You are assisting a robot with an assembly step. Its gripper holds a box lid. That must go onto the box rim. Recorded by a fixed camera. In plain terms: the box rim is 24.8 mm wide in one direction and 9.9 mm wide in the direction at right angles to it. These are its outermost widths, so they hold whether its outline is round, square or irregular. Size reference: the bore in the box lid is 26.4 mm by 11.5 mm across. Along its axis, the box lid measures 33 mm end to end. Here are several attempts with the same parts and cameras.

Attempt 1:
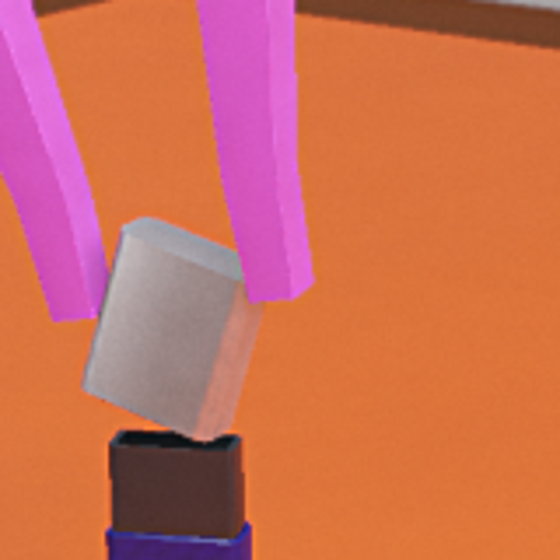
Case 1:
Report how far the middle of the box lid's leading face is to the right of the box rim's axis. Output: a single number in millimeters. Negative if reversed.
-3.8
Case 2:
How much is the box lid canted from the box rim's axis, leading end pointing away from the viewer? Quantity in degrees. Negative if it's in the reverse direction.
5
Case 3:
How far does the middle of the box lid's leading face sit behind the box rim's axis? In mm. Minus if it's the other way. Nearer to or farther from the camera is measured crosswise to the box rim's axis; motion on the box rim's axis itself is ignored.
2.7
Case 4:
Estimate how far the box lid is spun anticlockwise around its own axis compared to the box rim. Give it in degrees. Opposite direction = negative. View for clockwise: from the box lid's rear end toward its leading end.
-11
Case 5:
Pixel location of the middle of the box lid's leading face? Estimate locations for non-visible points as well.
(154, 407)
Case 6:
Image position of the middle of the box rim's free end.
(175, 440)

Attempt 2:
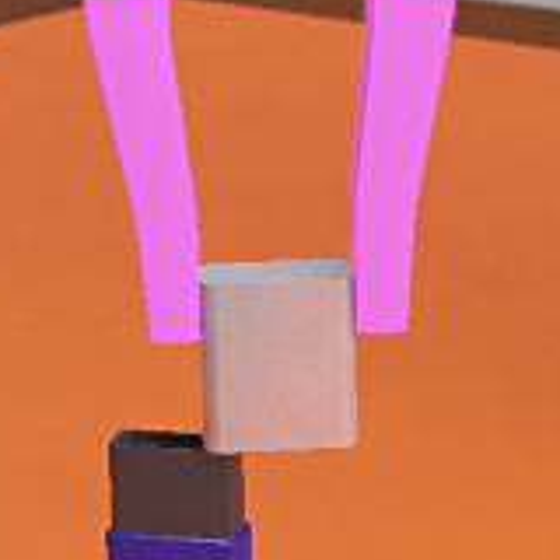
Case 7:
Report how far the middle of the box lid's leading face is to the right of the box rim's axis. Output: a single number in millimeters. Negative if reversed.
19.7
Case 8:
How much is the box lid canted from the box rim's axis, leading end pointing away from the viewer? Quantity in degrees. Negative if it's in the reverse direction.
0
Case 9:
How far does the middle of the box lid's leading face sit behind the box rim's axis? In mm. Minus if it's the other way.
-1.6
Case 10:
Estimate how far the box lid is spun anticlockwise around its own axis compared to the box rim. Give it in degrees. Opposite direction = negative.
17
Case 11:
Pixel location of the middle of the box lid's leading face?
(278, 439)
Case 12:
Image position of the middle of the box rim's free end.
(175, 440)

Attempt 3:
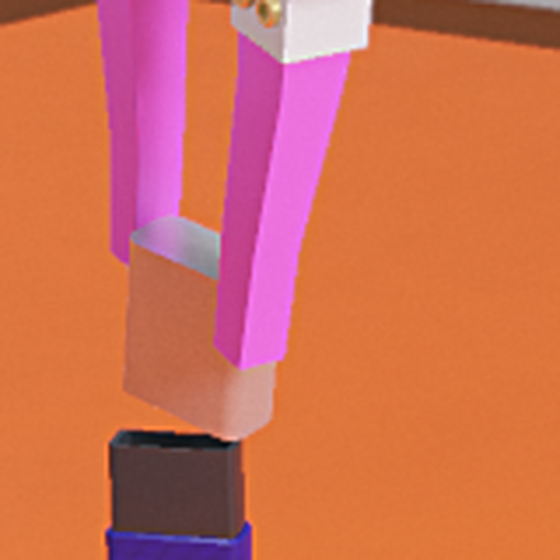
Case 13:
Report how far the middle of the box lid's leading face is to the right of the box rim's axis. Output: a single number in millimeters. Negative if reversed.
4.2
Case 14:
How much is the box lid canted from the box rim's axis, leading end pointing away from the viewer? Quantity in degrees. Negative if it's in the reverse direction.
14
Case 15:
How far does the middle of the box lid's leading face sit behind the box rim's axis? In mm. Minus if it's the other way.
1.3
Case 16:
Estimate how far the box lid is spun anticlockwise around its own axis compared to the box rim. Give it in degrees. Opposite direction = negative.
-25
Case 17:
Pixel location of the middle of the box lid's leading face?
(196, 402)
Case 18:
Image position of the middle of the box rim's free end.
(175, 440)

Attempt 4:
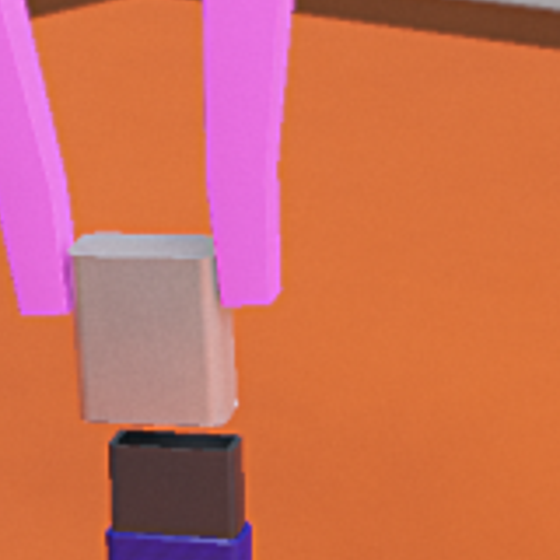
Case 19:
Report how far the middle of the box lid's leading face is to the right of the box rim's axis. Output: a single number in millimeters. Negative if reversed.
-3.1
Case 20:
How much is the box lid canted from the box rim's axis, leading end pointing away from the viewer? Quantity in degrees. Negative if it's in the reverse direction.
2
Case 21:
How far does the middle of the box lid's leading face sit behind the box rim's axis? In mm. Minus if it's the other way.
-2.5
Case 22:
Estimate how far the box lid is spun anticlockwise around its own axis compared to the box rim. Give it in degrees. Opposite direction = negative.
0
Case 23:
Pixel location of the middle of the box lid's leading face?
(158, 412)
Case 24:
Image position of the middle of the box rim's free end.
(175, 440)

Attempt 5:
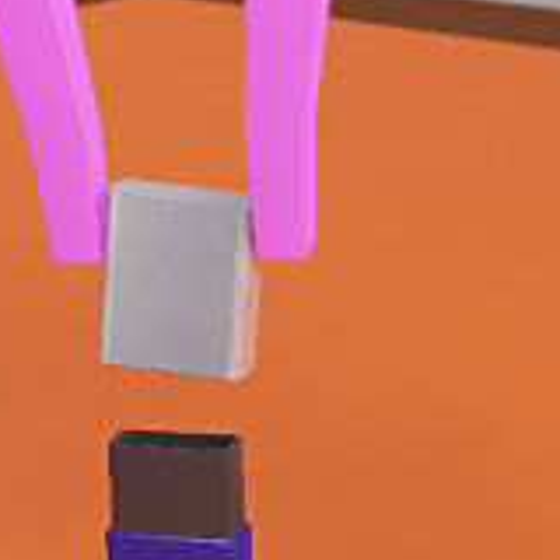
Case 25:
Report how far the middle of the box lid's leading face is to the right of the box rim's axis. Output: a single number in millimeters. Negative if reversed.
0.4
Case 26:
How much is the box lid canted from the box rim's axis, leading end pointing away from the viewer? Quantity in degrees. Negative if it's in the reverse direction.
-4
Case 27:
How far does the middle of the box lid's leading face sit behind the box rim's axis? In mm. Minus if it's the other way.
2.0
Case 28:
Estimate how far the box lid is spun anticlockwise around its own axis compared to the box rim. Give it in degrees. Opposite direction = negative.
0
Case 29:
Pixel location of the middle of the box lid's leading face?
(175, 364)
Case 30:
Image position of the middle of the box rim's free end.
(175, 440)

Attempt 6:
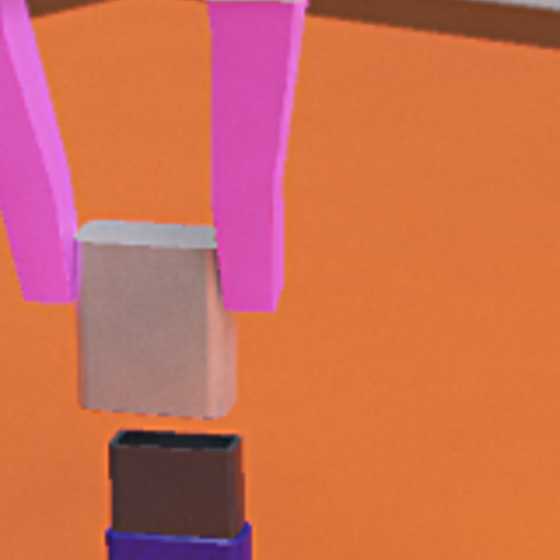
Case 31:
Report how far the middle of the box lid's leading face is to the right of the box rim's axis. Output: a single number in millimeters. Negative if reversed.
-3.2
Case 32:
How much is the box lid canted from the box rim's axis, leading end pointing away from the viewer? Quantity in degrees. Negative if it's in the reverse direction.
2
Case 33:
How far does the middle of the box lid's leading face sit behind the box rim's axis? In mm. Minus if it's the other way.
-5.1
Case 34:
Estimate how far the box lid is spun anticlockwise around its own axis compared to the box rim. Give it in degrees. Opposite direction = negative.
0
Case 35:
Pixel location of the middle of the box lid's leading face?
(157, 402)
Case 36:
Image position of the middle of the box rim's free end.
(175, 440)

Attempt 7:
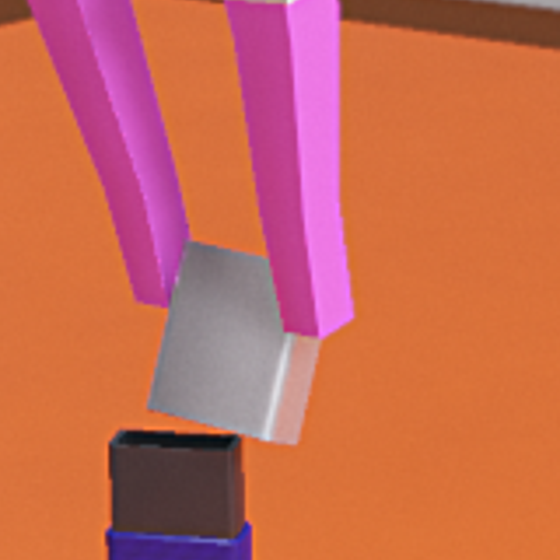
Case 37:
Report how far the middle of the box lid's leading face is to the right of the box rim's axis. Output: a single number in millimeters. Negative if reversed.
8.6
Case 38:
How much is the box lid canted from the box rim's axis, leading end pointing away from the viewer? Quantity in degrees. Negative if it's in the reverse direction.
-16
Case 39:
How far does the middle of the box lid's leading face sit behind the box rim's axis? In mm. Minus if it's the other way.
-5.9
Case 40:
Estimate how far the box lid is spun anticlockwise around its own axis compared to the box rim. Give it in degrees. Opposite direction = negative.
-20
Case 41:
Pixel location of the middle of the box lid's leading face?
(220, 427)
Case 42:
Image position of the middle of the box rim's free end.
(175, 440)

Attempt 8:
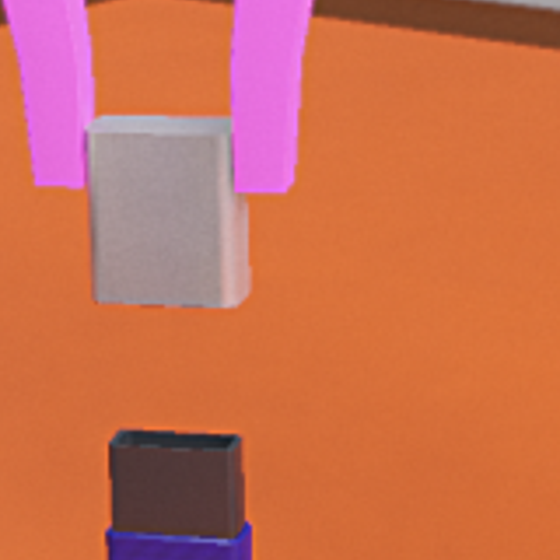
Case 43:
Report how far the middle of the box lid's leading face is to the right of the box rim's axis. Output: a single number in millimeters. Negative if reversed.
0.0
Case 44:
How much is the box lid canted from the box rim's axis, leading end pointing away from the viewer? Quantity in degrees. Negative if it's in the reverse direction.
0
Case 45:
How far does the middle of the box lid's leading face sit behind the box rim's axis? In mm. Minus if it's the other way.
0.0
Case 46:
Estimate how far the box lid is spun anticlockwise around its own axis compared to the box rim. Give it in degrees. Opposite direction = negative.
0
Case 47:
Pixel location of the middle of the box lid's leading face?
(170, 296)
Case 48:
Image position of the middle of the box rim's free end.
(175, 440)
